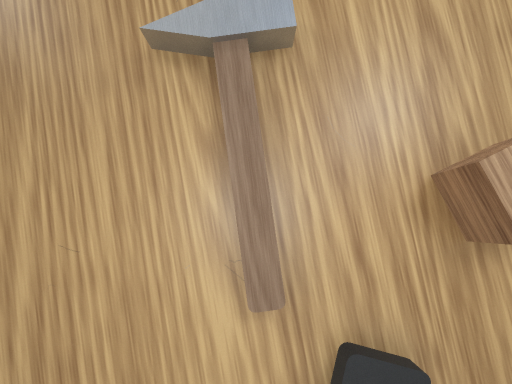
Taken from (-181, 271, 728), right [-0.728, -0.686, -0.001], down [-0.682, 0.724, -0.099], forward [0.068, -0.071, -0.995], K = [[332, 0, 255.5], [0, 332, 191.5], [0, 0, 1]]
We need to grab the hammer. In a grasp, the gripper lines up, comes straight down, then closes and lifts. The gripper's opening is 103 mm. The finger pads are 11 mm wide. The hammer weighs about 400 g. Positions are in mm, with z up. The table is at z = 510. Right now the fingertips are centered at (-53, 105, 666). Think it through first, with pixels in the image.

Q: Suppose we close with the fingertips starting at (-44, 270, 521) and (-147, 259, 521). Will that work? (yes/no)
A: Open fingertips: (104, 77) and (229, 173)
Their height above the table: 11 mm
Way in: a finger hits the hammer at (230, 172).
Answer: no
